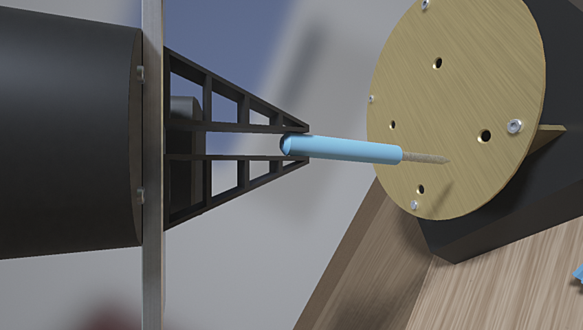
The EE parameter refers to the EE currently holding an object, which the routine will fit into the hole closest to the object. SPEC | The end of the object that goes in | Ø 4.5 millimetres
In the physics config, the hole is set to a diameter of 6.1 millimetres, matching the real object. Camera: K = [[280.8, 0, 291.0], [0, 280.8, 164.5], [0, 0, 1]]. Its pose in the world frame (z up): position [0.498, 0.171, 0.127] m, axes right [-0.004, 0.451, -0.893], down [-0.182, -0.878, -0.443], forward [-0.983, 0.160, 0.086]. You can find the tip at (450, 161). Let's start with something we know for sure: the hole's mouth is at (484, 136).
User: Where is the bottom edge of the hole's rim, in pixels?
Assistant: (483, 142)
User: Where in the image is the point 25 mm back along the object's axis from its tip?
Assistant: (415, 157)
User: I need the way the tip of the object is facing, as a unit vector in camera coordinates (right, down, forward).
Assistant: [0.92, 0.07, 0.38]
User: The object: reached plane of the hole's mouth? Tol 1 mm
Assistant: No
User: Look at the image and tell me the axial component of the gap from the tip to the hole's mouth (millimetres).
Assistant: 11
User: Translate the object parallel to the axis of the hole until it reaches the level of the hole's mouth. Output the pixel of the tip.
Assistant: (467, 161)
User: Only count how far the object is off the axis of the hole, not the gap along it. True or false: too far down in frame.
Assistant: True
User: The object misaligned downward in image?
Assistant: Yes
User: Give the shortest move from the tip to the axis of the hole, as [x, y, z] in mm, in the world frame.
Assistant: [12.0, 10.5, 2.7]
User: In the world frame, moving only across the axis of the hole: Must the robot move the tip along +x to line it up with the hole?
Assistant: Yes
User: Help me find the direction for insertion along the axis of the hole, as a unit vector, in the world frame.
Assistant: [-0.24, 0.49, -0.84]
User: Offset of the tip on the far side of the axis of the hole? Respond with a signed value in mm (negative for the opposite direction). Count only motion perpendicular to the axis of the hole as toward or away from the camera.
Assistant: 9
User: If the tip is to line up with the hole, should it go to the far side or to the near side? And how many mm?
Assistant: 9 mm to the near side
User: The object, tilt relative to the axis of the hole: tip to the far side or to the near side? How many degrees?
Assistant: 8 degrees to the far side
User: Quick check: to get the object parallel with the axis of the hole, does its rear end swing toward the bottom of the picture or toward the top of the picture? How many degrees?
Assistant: 5 degrees down
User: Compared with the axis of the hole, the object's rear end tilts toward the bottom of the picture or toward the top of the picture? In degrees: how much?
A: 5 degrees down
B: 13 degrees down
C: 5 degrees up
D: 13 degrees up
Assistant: C
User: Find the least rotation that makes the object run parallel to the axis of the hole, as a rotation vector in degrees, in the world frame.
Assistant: [3, -8, -5]
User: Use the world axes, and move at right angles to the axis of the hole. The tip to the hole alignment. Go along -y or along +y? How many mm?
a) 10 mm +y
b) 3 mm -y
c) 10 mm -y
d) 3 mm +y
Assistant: a
